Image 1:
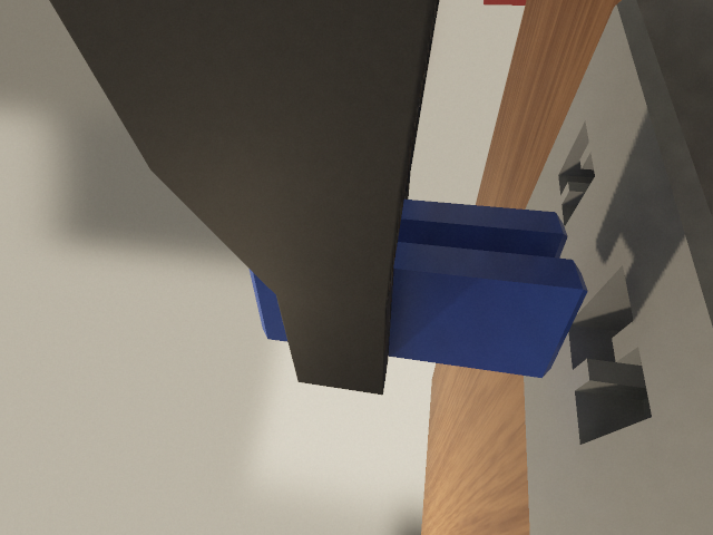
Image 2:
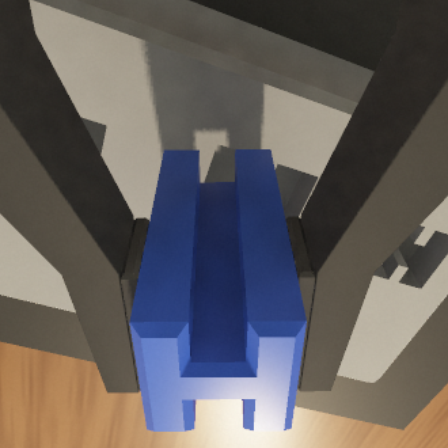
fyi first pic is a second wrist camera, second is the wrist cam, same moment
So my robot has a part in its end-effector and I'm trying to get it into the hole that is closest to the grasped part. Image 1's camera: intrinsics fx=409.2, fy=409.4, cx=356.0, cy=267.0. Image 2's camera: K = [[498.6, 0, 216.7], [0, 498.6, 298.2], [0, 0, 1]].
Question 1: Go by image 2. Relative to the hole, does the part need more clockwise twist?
Yes.
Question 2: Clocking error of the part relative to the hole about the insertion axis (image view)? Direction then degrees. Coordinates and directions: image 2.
CCW 19 deg
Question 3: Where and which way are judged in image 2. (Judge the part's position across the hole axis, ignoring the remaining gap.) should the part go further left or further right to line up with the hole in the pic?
further right
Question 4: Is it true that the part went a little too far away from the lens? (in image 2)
No
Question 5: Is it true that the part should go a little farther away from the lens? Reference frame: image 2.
Yes
